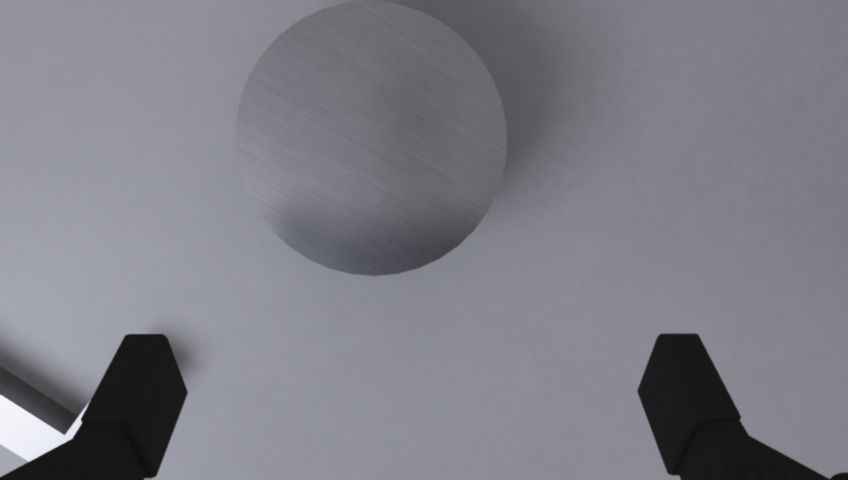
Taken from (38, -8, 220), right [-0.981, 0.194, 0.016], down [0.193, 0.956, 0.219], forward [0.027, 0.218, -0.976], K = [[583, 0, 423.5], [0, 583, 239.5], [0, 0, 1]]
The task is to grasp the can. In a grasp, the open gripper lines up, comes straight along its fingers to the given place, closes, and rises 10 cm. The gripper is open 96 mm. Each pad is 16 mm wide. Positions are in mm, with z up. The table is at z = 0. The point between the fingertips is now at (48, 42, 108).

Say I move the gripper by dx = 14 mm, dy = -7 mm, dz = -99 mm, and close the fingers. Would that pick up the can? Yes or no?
No

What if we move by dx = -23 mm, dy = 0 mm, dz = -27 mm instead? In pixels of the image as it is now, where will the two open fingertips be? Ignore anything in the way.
(310, 301) and (694, 301)

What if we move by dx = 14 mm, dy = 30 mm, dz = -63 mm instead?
(240, 375) and (538, 374)

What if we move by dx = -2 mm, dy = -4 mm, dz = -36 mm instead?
(236, 290) and (600, 289)
